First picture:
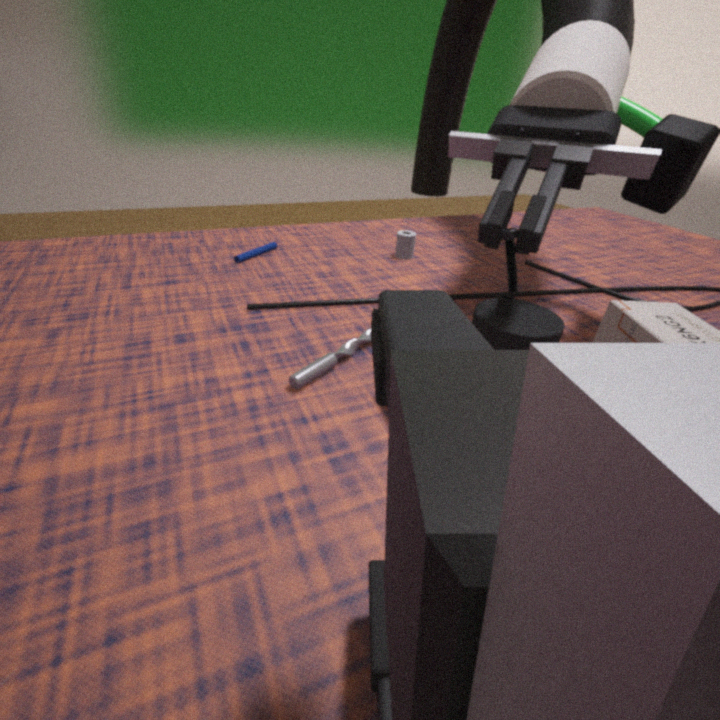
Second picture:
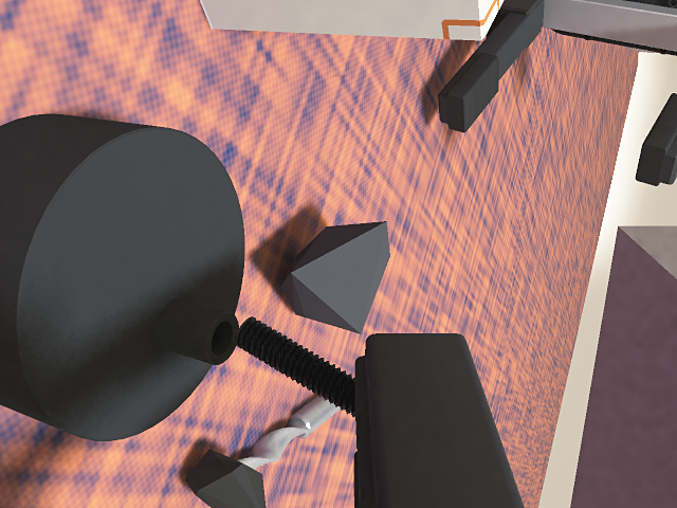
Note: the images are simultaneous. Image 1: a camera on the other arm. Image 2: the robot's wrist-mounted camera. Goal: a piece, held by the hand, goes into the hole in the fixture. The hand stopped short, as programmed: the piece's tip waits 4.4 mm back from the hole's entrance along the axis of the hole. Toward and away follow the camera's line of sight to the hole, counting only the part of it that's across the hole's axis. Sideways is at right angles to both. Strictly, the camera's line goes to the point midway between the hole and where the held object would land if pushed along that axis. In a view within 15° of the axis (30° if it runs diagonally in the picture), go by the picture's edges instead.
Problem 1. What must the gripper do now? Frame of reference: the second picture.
Tilt the piece's rear end 14° toward the top of the picture and 10° nearer to the camera, pivoting on its tip. Shift the piece 2.3 mm toward the bottom of the picture and 1.6 mm further from the camera. Then push it straight in.
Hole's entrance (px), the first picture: (507, 297)
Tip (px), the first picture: (513, 291)
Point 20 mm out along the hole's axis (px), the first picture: (515, 266)
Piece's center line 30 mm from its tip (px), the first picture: (509, 242)
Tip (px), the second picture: (244, 330)
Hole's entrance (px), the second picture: (224, 338)
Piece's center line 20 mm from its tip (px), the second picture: (341, 389)
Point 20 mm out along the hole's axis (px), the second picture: (322, 367)
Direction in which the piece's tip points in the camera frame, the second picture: [-0.84, -0.45, 0.29]
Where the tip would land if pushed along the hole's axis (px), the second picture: (223, 325)
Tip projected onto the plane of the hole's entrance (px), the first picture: (511, 298)
